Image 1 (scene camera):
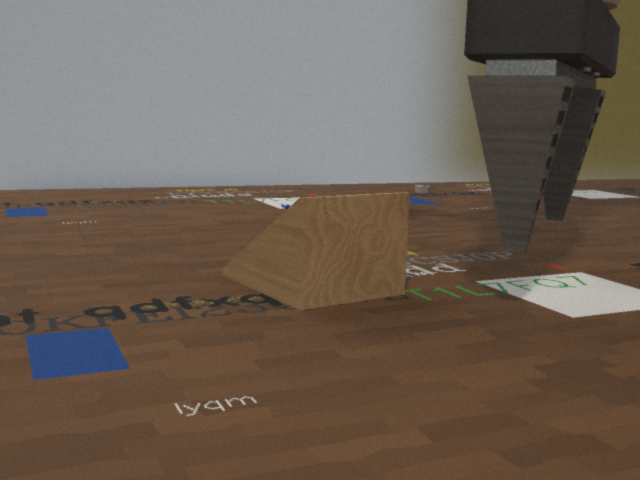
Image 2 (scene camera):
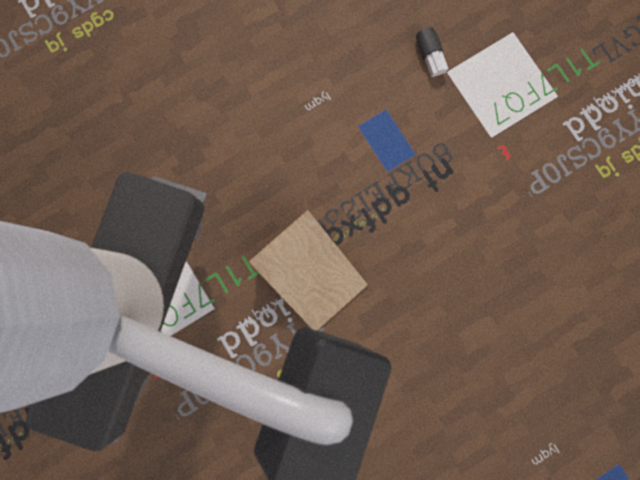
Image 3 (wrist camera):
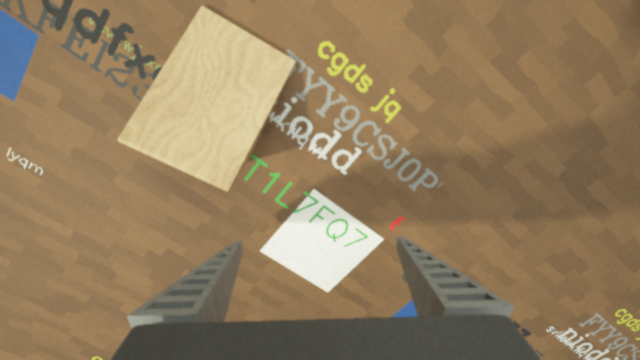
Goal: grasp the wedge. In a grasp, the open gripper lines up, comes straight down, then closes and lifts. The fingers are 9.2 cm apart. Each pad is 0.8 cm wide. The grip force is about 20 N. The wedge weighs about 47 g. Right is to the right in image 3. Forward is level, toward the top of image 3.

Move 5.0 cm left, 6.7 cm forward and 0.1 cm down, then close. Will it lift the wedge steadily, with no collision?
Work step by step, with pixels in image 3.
Open fingertips: [128, 136] and [311, 132]
Their height above the table: 2.4 cm
Way in: clear.
The fingers overlap it by 1.9 cm from their tips.
Width at the pads: 5.8 cm
Once gripped, the pads press on it about 15° from head-on.
Weight: about 47 g
Center of mass: [213, 111], 1.5 cm horizontally from the middle of where it's gripped
The pads can hold that.
Answer: Yes.
